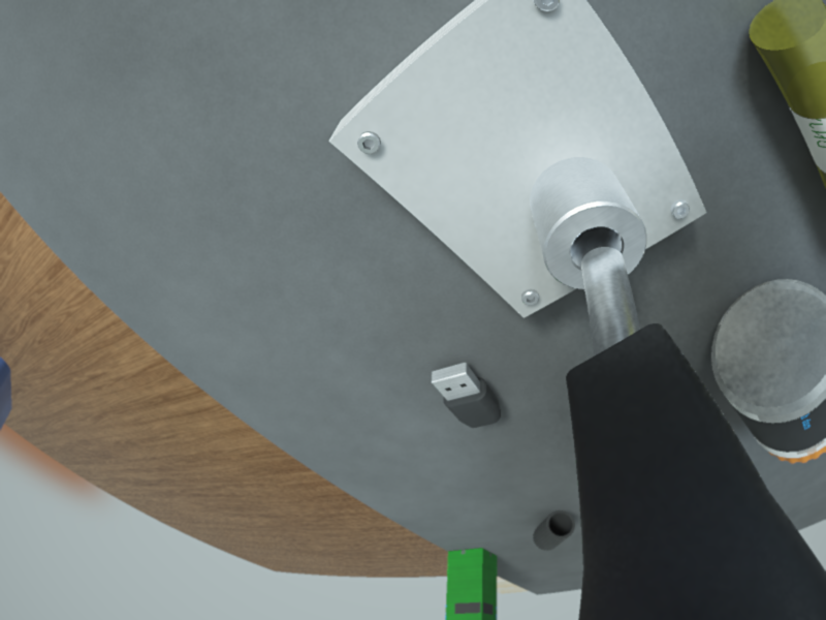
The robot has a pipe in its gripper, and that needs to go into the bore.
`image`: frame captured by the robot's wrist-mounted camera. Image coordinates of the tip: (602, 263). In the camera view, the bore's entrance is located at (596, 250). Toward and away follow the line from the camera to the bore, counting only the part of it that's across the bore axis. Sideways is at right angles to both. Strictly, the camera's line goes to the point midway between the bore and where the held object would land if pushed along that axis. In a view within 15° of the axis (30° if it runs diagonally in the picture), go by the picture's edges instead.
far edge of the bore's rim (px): (604, 268)
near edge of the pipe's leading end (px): (596, 248)
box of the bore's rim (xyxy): [571, 227, 622, 271]
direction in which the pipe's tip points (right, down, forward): [0.14, -0.77, 0.63]
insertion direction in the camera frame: [0.07, -0.71, 0.70]
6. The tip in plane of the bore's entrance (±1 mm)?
yes
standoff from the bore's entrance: 0.6 mm
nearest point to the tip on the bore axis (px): (597, 252)
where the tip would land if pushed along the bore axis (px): (601, 261)
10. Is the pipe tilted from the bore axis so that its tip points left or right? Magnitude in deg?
right, 6°
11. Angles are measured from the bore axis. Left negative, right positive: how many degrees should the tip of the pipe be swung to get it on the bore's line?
-6°
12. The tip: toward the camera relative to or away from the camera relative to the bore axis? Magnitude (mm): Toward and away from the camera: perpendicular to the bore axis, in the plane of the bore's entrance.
away, 2.8 mm
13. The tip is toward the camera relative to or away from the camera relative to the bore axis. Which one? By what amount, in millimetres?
away, 2.8 mm
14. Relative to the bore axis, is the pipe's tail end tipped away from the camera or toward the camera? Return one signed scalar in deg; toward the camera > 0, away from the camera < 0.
-2
